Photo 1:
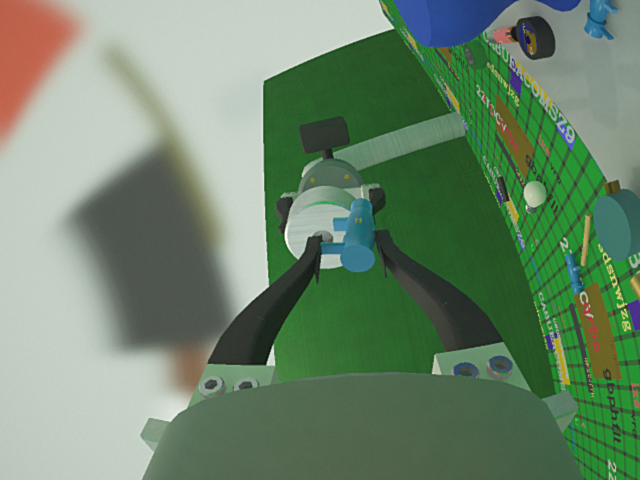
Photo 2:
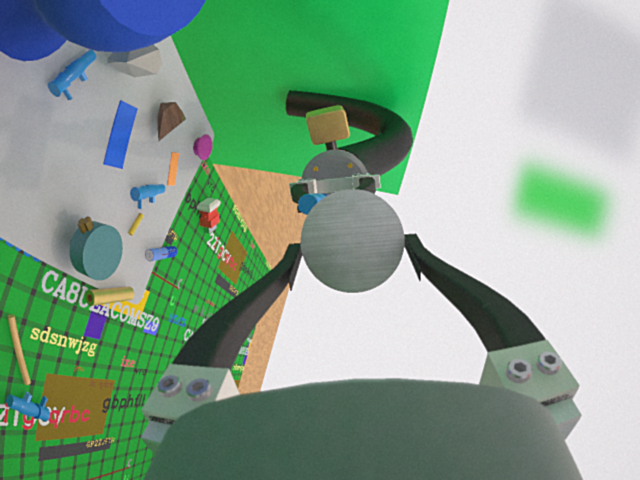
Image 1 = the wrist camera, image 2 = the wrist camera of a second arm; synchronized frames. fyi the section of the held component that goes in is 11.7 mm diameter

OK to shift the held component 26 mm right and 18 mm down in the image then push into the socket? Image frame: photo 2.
No. Swing the held component's back end 7° left, pivoting on its tip. Then make that move, and push it straight in.
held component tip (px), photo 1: (361, 206)
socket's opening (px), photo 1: (322, 239)
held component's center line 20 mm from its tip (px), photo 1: (360, 226)
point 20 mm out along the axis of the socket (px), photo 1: (321, 260)
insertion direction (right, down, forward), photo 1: [0.03, -0.57, 0.82]
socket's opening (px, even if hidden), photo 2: (356, 238)
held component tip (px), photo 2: (307, 204)
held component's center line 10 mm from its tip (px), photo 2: (312, 204)
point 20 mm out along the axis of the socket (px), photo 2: (355, 235)
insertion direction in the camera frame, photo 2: [-0.11, 0.09, -0.99]
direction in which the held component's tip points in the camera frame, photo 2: [-0.22, 0.10, -0.97]
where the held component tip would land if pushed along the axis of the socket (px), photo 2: (307, 204)
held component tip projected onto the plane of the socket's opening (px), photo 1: (361, 205)
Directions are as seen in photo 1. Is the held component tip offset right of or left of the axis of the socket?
right
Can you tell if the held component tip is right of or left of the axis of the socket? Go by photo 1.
right
